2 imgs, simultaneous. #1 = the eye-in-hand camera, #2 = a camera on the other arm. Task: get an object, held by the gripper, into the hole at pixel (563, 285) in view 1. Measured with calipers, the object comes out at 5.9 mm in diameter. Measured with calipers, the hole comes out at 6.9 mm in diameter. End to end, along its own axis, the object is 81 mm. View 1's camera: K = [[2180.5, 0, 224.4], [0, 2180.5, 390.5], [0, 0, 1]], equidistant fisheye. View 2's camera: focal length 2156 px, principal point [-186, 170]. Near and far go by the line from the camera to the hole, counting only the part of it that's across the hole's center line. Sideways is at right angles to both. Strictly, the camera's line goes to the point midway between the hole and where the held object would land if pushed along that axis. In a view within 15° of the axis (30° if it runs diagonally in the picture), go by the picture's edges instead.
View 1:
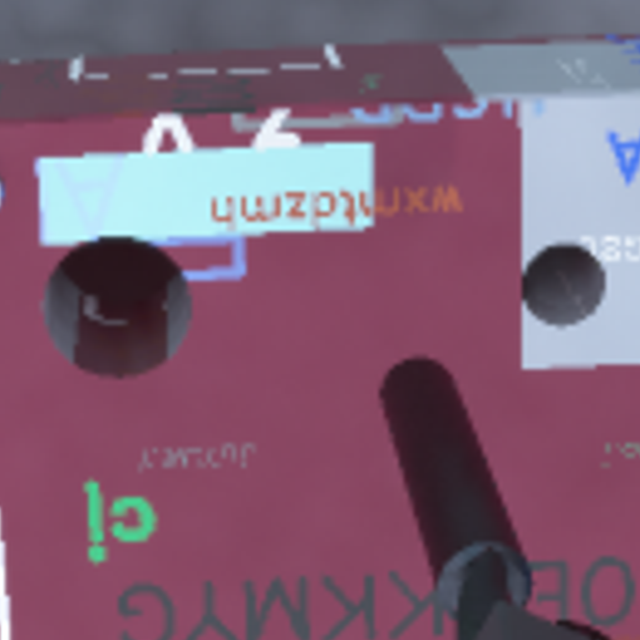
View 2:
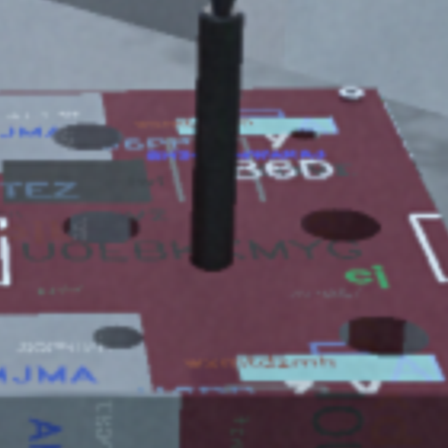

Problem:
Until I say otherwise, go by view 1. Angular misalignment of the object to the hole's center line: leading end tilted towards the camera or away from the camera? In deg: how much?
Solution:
0 degrees
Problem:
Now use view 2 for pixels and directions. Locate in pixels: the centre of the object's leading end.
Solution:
[211, 264]
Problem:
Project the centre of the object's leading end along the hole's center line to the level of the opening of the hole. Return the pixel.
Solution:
[209, 318]
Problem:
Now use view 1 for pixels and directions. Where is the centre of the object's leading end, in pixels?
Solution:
[417, 391]
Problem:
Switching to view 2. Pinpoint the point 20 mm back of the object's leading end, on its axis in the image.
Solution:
[216, 128]
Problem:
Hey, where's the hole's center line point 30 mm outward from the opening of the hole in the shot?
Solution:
[122, 133]
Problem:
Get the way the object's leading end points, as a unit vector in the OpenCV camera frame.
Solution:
[0.04, 0.92, 0.40]
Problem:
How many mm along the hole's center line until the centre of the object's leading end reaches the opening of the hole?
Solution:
8.3 mm
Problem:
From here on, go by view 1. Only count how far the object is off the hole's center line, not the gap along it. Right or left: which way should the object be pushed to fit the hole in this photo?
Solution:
It should be pushed to the right.
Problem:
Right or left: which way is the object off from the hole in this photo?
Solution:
It's off to the left.
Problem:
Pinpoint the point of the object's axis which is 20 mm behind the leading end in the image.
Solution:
[451, 489]
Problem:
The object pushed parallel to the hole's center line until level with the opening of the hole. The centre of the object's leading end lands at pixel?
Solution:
[405, 356]
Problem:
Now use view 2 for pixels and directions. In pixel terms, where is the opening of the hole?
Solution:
[117, 337]
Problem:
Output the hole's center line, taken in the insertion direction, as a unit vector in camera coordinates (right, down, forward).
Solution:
[0.04, 0.92, 0.40]
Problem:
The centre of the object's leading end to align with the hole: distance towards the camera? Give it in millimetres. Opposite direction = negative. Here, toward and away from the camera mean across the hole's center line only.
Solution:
6.6
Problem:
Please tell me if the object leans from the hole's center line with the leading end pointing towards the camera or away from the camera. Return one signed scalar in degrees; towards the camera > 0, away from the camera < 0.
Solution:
0
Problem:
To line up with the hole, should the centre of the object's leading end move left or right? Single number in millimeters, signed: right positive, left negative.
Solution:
-12.2
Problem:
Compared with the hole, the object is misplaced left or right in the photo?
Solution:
Right
